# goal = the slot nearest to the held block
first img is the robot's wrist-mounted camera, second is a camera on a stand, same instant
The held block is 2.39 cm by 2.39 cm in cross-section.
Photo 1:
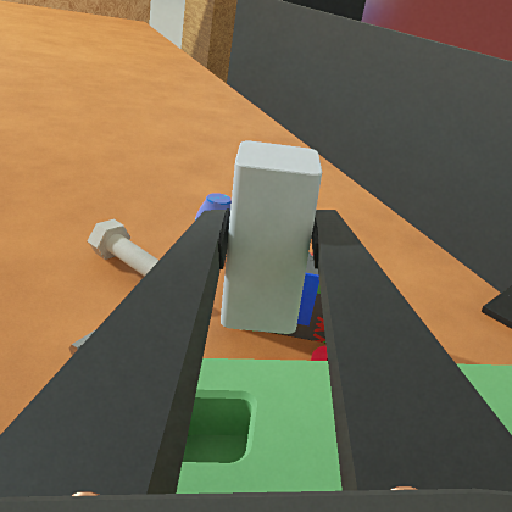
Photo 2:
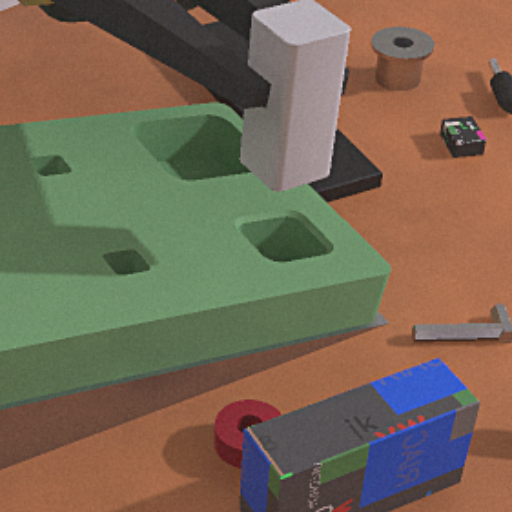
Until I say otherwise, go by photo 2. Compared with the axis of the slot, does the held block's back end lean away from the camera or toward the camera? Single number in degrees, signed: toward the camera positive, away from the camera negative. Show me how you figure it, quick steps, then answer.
Tip at (284, 167)
50 mm back along its center line: (300, 30)
If it were straight, that would be at (317, 27)
The difference has a component of 5.0 px toward the camera
At about 1.28 px/mm, that's 5.0 / 1.28 = 3.9 mm
Its back end leans asin(3.9 / 50) = 4° that way, so its tip points away from the camera
So: +4
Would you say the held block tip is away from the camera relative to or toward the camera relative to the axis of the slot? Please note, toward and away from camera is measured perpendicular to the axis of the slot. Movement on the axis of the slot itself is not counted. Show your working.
Photo 2: tip at (284, 167), slot at (284, 235)
Photo 1: tip at (259, 309), slot at (208, 423)
Let g be the gap along the axis, d the offset away from photo 2's camera, and s the offset to the right in photo 2
s ≈ -5.7 mm
In photo 2 it looks 22.2 mm out along the axis: 0.85 g + 0.52 d = 22.2
In photo 1 it looks 32.0 mm out along the axis: 0.7 g - 0.43 d + 0.57 s = 32.0
Solving: g = 38.2 mm, d = -19.8 mm
So: Toward
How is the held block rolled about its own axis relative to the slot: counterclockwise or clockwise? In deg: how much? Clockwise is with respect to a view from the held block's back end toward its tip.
3° counterclockwise
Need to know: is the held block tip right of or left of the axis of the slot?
Left
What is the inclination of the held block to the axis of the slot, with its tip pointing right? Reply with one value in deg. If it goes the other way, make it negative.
+6
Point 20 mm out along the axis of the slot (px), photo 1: (204, 377)
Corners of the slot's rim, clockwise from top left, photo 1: (178, 393), (253, 394), (244, 459), (157, 456)
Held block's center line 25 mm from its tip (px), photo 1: (268, 242)
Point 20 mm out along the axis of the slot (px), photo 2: (295, 188)
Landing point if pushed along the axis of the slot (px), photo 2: (262, 259)
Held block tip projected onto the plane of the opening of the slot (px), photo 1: (261, 398)
